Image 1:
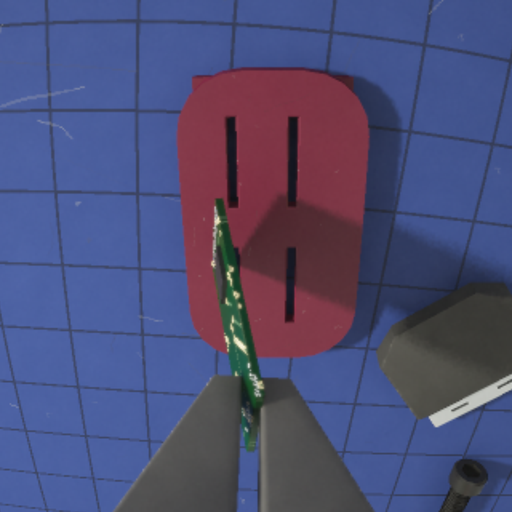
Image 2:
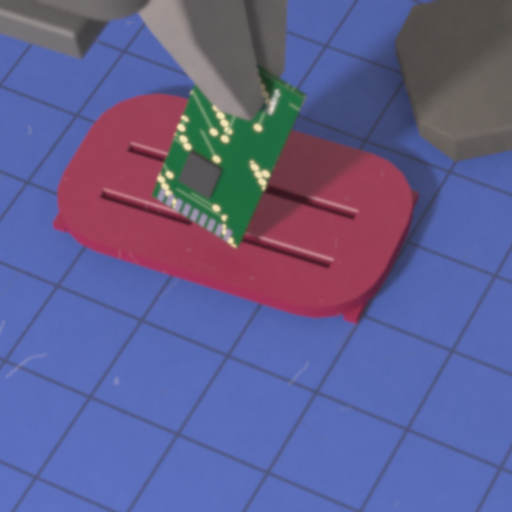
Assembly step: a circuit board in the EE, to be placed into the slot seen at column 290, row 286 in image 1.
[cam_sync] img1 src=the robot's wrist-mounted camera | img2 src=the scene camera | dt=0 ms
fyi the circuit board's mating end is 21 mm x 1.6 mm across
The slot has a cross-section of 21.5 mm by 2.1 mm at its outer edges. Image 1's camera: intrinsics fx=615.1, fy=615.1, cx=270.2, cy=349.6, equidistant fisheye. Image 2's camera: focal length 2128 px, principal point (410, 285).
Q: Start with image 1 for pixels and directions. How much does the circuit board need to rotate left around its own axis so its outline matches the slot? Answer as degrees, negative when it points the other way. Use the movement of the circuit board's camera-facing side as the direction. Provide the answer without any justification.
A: 4
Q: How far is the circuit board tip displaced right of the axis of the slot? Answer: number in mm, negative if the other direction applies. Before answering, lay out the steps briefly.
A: Leading end at (217, 233), slot at (290, 286)
Gap along the axis ≈ 6.3 mm
Pushed straight in, it lands at (219, 221)
Its miss has a component of 73.9 px left
Scale that way ≈ 4.21 px/mm
Offset = 73.9 / 4.21 = 17.6 mm
Answer: -17.6
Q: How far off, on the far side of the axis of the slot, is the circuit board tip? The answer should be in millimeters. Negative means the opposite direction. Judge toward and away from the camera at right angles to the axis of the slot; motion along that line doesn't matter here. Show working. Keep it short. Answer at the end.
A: Image 1: leading end at (217, 233), slot at (290, 286)
Image 2: leading end at (195, 220), slot at (308, 201)
Let g be the gap along the axis, d the offset away from image 1's camera, and s the offset to the right in image 1
s ≈ -17.5 mm
In image 1 it looks -13.0 mm out along the axis: 0.52 g + 0.85 d + 0.1 s = -13.0
In image 2 it looks -0.9 mm out along the axis: 0.6 g - 0.42 d + 0.68 s = -0.9
Solving: g = 6.3 mm, d = -17.1 mm
Answer: -17.1
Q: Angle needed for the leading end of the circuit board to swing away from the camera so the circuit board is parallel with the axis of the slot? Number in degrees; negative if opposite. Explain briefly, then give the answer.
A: If it were straight, the circuit board would be seen about 26° from end-on
It's seen about 45° from end-on
Its rear end leans 45 - 26 = 19° away from the camera, so its leading end points towards the camera
Answer: 19
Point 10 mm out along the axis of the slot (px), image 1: (292, 309)
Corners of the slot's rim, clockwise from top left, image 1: (287, 247), (296, 247), (294, 323), (285, 323)
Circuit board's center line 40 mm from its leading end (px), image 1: (246, 386)
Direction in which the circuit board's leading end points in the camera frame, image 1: [-0.19, -0.81, 0.55]
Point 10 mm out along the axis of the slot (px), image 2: (304, 172)
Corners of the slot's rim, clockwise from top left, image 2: (264, 183), (357, 211), (353, 218), (260, 190)
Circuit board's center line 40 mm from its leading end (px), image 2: (247, 96)
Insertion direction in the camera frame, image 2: [0.04, 0.57, 0.82]
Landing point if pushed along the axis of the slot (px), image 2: (199, 238)
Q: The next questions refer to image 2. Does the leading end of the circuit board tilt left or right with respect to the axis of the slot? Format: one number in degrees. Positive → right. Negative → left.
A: -21
